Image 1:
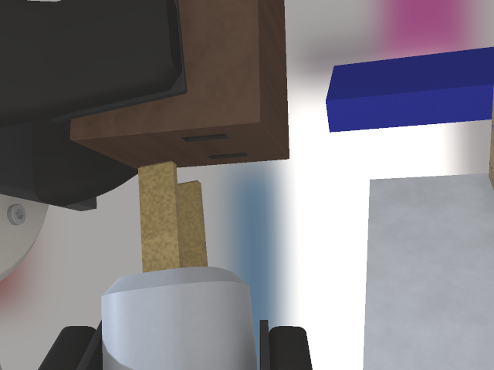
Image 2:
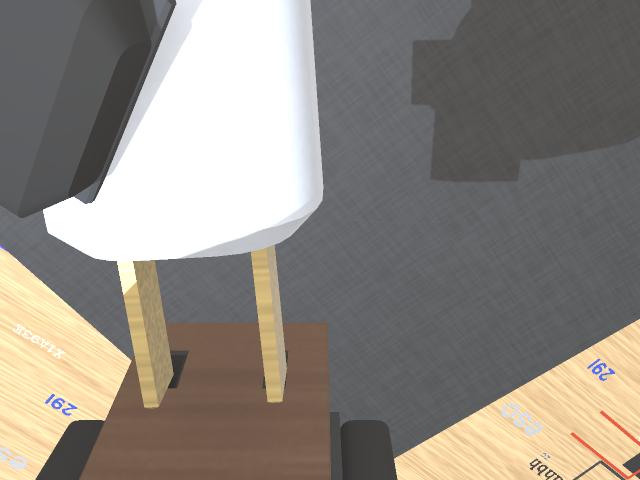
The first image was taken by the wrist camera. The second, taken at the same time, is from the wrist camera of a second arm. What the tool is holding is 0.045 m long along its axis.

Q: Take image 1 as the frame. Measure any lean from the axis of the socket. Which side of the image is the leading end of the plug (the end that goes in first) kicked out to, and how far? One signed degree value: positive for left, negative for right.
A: 5°
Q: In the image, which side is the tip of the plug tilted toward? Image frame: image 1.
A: Left
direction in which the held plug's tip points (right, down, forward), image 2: [0.07, 0.94, 0.33]
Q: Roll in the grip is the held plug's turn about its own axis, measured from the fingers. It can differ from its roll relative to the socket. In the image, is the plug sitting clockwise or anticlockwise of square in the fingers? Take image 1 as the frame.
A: anticlockwise
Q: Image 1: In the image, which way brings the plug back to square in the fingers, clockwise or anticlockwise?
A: clockwise
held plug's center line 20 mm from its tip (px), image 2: (193, 211)
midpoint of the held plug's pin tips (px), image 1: (171, 174)
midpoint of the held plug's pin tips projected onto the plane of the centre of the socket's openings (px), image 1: (171, 152)
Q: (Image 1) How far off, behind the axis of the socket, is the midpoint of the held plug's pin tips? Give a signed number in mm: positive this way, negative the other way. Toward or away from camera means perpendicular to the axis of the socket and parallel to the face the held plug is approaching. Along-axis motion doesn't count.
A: 4
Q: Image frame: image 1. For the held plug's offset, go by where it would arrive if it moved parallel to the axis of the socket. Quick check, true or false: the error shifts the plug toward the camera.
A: False
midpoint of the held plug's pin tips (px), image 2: (218, 390)
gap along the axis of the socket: 4 mm
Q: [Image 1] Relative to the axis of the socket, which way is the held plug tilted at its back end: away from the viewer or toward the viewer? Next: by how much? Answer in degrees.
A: 6° toward
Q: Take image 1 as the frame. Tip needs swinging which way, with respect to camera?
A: Toward the camera.
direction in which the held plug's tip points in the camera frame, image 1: [-0.10, -0.95, 0.28]
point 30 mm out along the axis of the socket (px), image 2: (204, 129)
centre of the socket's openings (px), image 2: (223, 368)
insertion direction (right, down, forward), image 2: [0.00, 0.90, 0.43]
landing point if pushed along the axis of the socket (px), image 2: (221, 419)
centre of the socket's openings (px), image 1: (217, 147)
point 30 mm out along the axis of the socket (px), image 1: (218, 323)
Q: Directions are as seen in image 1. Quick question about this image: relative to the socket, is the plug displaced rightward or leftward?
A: It's displaced leftward.
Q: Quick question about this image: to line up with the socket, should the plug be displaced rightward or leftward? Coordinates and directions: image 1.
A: It should be displaced rightward.
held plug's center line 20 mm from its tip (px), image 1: (178, 285)
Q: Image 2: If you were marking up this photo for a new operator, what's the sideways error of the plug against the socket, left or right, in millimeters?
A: Left, 1 mm
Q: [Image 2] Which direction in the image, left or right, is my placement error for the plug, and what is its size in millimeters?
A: Left, 1 mm
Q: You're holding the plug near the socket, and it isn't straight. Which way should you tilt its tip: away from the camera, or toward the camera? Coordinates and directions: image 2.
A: away
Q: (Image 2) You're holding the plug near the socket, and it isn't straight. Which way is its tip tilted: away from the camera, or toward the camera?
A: toward
